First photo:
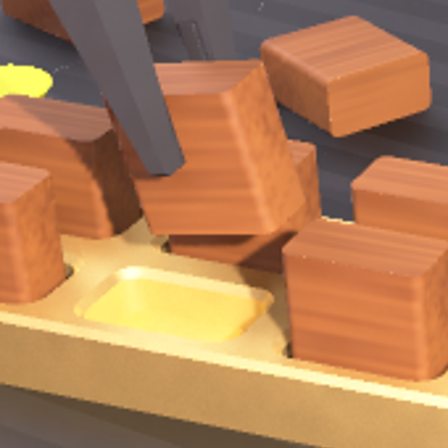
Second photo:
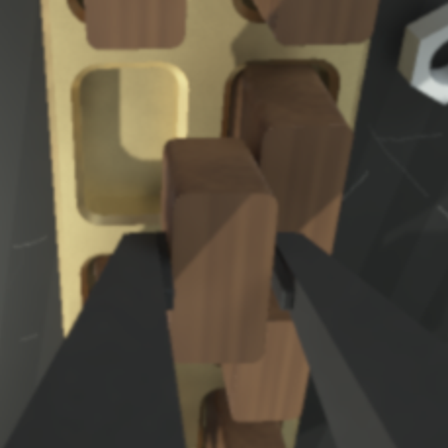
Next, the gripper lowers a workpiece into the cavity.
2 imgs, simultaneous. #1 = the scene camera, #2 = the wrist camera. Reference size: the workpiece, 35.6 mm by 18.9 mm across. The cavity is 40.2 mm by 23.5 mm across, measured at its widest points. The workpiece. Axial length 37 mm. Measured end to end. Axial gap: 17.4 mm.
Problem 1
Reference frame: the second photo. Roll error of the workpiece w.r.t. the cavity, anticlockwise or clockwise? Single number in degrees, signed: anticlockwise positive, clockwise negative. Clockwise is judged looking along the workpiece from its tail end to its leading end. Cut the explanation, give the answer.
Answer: -1

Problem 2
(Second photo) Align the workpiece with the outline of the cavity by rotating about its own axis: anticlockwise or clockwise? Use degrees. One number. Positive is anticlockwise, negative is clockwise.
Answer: 1

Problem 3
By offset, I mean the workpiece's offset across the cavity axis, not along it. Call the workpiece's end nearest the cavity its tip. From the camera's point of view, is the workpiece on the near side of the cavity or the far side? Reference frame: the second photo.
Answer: The far side.

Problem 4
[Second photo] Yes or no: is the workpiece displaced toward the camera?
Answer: No

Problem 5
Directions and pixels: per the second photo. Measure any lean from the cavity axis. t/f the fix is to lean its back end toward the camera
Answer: false

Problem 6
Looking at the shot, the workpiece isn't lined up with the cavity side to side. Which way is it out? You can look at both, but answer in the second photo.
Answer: Right

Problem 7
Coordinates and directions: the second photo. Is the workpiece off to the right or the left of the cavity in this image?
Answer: The right
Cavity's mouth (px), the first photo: (174, 303)
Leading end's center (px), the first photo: (228, 216)
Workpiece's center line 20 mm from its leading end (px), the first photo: (203, 142)
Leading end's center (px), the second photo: (201, 212)
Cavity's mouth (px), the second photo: (129, 149)
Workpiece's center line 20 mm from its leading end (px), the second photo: (211, 247)
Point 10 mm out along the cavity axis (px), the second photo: (131, 170)
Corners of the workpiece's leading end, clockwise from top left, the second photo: (163, 137), (247, 137), (237, 281), (159, 281)
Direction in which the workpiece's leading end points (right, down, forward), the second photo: [0.00, -0.42, 0.91]
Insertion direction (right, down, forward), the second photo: [-0.04, -0.59, 0.81]
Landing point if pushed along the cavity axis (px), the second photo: (193, 175)
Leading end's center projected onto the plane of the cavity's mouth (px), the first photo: (235, 279)

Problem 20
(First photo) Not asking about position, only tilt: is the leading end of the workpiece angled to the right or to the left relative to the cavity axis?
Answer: Right

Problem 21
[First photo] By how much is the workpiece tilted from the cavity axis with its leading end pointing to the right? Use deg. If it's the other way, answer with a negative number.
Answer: 11

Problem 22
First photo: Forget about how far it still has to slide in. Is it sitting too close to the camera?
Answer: No

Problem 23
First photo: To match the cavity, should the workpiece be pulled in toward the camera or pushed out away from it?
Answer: Pulled in
